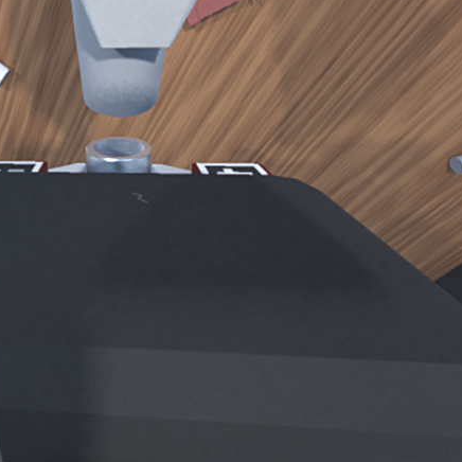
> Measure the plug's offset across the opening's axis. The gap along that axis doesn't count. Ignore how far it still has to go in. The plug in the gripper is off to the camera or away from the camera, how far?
To the camera, 41 mm.
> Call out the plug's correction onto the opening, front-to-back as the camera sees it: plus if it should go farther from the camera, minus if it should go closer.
+41 mm
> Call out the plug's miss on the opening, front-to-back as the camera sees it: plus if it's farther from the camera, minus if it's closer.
-41 mm
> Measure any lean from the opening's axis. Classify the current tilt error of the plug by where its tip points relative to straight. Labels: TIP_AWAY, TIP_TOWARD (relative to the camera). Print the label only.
TIP_AWAY
